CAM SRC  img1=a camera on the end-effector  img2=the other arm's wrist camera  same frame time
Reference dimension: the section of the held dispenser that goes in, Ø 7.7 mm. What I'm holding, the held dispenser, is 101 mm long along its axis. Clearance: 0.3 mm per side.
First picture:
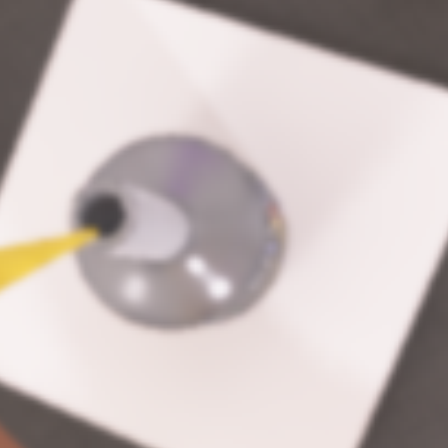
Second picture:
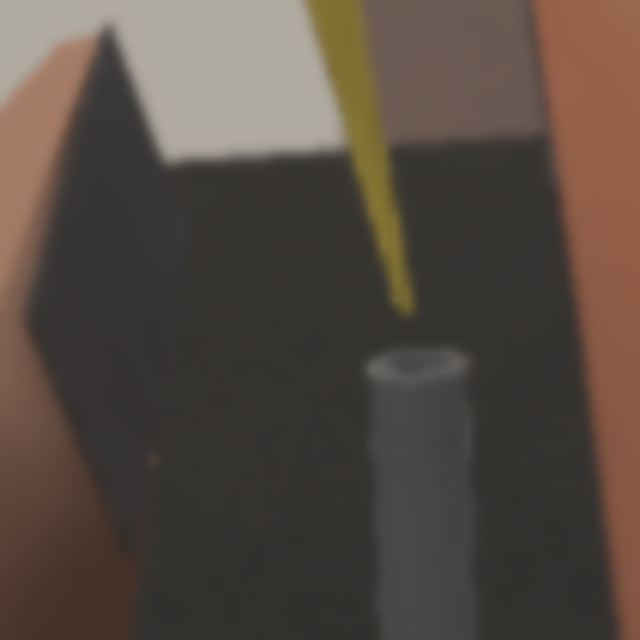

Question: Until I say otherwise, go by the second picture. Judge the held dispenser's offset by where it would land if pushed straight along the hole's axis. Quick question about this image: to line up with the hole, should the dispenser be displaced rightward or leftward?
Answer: It should be displaced rightward.
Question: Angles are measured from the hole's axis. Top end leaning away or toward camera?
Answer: toward
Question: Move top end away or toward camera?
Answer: away
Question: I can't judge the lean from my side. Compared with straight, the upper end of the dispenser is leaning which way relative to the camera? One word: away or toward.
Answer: toward
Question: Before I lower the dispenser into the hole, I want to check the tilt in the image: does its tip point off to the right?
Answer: Yes
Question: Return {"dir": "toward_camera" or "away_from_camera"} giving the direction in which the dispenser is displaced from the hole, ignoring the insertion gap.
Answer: {"dir": "toward_camera"}
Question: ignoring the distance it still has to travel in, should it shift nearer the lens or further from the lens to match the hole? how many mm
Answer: further from the lens, 3.1 mm
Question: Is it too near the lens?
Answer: Yes
